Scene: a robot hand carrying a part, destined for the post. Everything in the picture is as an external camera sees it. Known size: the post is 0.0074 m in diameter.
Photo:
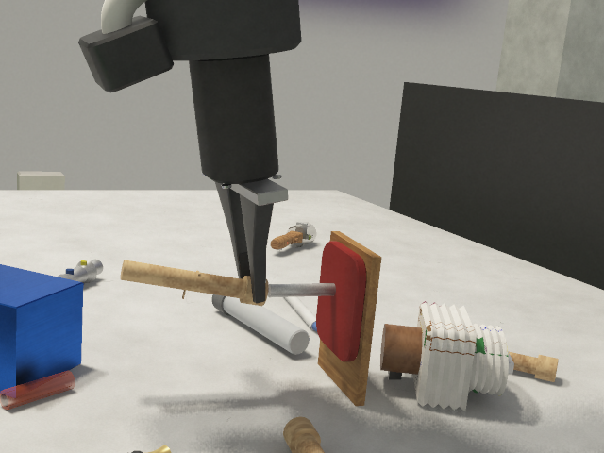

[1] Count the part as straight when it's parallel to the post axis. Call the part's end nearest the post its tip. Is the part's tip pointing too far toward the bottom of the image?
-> Yes
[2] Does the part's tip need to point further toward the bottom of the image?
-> No
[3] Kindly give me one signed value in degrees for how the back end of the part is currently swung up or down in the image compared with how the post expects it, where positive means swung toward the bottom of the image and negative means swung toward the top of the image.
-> -10°
